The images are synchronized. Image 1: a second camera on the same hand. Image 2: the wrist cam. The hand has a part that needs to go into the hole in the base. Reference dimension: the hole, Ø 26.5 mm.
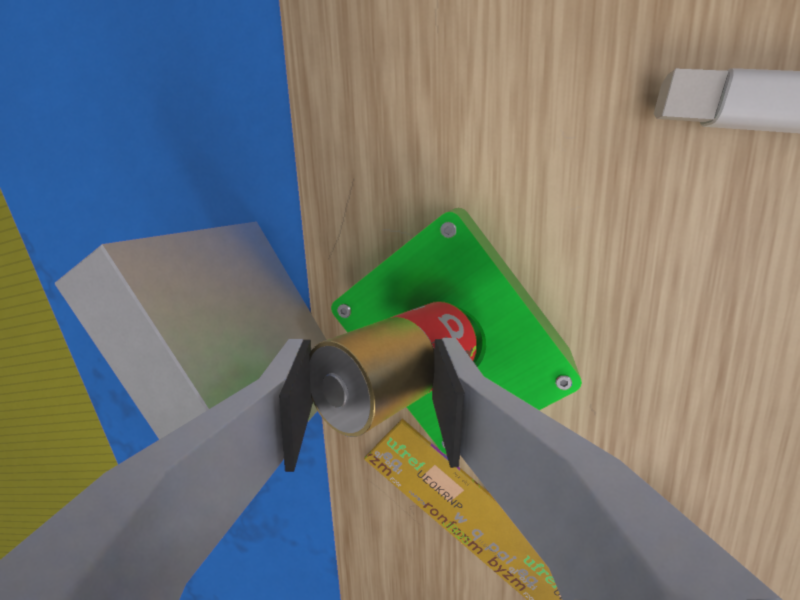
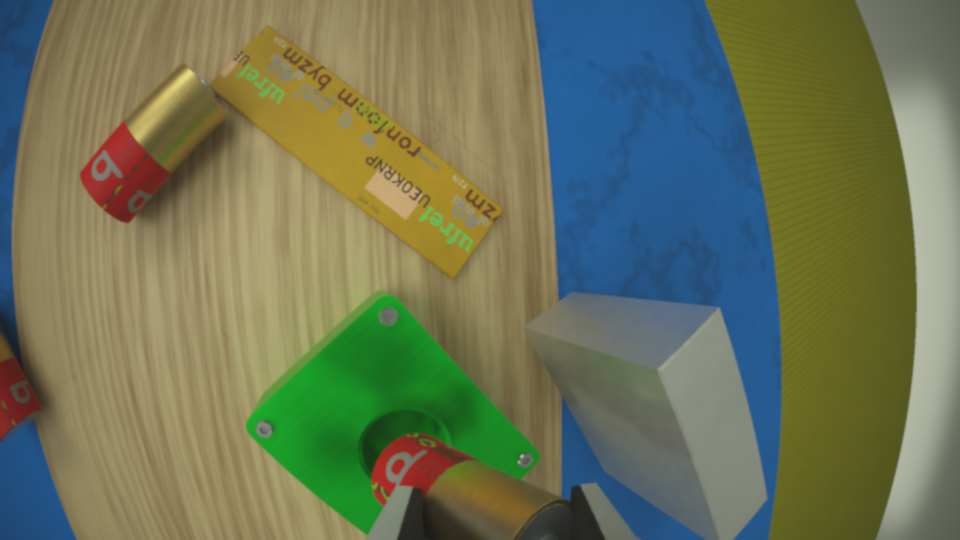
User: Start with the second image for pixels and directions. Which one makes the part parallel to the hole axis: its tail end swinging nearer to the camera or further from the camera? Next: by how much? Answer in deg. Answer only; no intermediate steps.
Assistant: Nearer, 7°

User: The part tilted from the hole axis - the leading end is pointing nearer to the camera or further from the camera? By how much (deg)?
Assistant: Nearer, 7°

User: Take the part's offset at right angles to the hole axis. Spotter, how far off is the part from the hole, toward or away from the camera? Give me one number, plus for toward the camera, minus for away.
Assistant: -4.2 mm

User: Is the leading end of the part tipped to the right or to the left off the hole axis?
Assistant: Left
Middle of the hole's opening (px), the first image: (445, 342)
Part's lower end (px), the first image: (443, 338)
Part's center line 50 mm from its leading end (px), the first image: (336, 389)
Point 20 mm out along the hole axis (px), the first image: (436, 365)
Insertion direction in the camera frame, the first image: [0.25, -0.27, 0.93]
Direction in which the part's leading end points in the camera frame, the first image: [0.63, -0.20, 0.75]
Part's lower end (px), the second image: (409, 472)
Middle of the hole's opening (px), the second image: (405, 450)
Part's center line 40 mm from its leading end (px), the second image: (508, 533)
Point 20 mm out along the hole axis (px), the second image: (417, 481)
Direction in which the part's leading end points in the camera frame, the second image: [-0.68, -0.02, 0.73]
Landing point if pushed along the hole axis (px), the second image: (406, 463)
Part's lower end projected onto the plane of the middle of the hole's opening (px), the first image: (446, 331)
